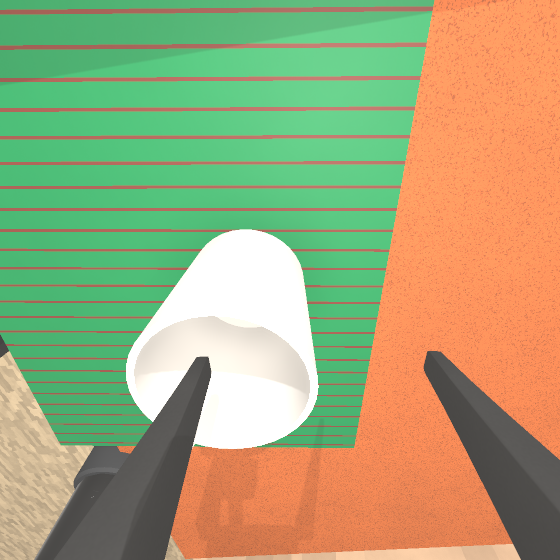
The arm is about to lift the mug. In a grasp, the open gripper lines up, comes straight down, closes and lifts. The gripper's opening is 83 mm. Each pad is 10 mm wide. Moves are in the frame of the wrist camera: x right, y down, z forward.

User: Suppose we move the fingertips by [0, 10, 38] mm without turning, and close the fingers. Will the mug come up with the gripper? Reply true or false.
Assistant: true

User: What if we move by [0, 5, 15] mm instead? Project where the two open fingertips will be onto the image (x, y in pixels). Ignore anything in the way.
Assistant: [218, 366] and [407, 362]

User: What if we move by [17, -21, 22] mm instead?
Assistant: [258, 304] and [438, 299]

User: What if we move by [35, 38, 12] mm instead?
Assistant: [298, 443] and [493, 440]

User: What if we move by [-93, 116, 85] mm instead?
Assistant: [104, 496] and [224, 495]

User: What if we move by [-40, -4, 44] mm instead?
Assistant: [155, 332] and [308, 328]

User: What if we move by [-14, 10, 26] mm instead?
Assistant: [194, 369] and [367, 365]

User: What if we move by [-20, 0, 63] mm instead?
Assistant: [203, 334] and [339, 330]

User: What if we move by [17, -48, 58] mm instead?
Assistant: [262, 255] and [404, 250]
